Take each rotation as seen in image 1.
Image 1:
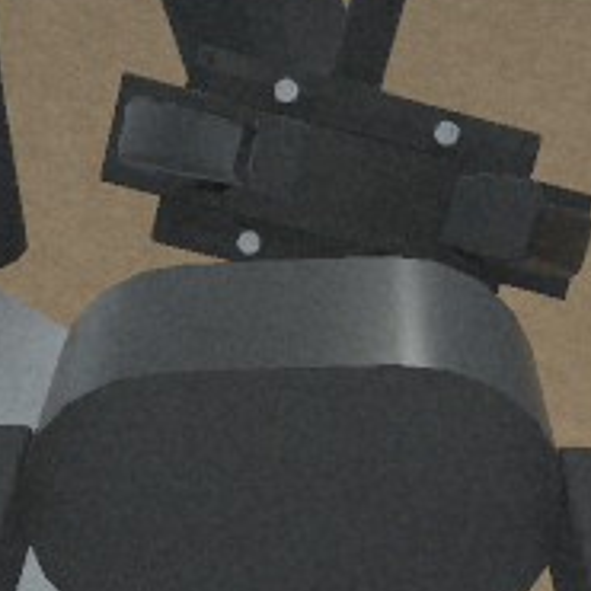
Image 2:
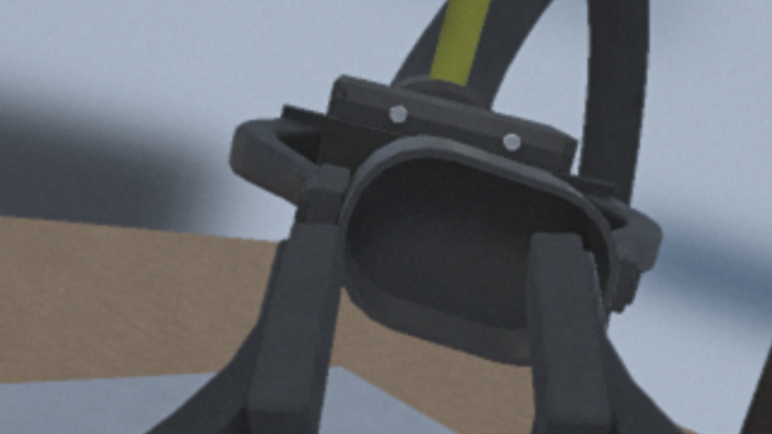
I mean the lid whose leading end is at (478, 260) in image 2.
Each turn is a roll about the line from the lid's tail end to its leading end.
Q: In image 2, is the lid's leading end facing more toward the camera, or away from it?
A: toward
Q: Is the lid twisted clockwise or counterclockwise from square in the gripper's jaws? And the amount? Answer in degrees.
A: counterclockwise, 5°
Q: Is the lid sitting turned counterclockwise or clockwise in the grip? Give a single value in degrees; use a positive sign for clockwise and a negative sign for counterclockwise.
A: -5
